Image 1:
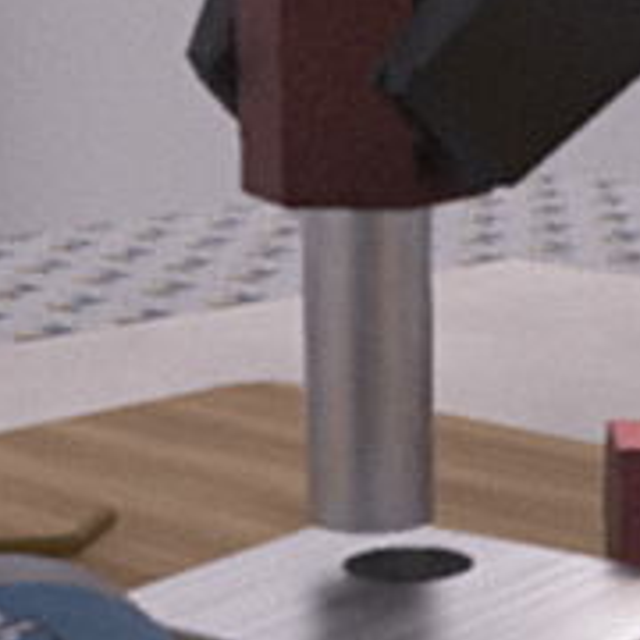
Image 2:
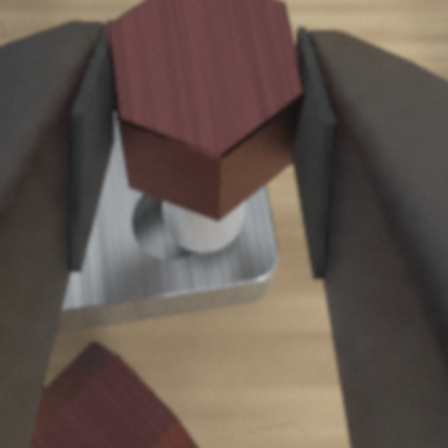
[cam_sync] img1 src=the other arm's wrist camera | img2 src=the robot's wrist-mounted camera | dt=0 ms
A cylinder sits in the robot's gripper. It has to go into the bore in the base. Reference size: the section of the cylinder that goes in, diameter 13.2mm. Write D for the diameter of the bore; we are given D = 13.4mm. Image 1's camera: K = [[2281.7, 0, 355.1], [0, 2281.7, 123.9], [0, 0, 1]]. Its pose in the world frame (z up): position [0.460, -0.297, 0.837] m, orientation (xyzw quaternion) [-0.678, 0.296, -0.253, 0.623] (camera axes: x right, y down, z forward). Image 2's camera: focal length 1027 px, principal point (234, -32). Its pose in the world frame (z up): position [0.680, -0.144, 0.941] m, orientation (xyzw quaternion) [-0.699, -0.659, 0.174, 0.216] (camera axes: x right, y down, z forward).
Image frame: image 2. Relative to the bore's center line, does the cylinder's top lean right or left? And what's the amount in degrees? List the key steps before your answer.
Lower end at (203, 212)
50 mm back along its center line: (204, 78)
If it were straight, that would be at (210, 79)
The difference has a component of 5.7 px left
At about 8.07 px/mm, that's 5.7 / 8.07 = 0.7 mm
Its top leans asin(0.7 / 50) = 1° that way, so its lower end points right
=> left, 1 deg
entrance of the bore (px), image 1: (408, 563)
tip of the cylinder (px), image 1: (371, 516)
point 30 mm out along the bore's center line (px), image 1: (401, 268)
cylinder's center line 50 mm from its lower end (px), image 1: (363, 27)
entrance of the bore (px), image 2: (171, 220)
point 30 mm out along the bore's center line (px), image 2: (169, 152)
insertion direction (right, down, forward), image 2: [-0.04, 0.53, 0.85]
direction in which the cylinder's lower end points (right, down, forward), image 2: [-0.03, 0.53, 0.85]
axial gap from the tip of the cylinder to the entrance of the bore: 3.8 mm
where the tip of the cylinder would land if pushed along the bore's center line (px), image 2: (203, 220)
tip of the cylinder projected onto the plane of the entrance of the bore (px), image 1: (372, 553)
